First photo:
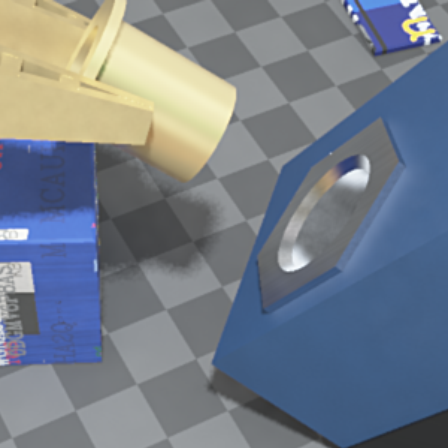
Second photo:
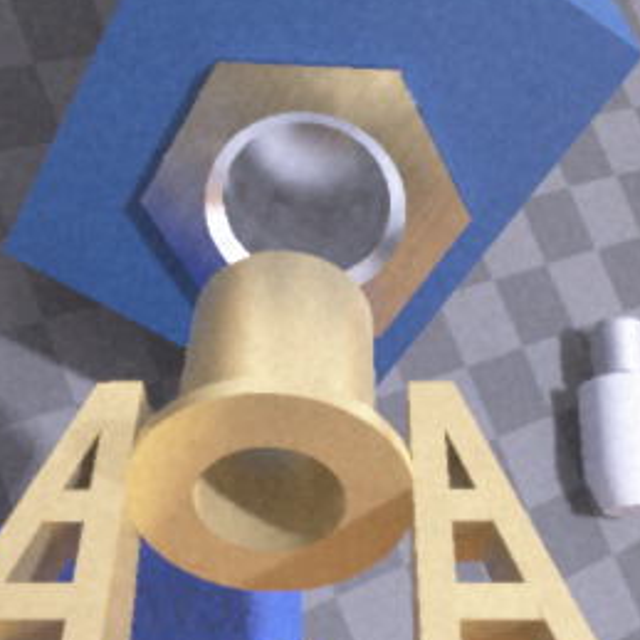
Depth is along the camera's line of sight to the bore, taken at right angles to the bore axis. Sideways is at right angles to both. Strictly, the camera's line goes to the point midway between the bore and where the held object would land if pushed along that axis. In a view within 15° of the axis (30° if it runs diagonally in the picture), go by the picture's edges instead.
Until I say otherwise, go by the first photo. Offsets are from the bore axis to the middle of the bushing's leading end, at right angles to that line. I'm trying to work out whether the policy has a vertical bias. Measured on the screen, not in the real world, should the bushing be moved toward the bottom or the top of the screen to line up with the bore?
Top
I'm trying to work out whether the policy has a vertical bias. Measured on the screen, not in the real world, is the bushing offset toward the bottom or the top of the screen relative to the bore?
Bottom
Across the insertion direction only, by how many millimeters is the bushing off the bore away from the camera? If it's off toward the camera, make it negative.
+1 mm
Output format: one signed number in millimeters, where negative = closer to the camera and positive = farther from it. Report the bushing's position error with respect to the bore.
1
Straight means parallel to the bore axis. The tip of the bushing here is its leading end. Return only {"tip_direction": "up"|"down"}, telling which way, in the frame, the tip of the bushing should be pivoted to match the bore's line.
{"tip_direction": "down"}
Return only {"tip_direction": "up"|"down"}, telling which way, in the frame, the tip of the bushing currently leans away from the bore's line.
{"tip_direction": "up"}
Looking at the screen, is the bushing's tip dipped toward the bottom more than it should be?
No
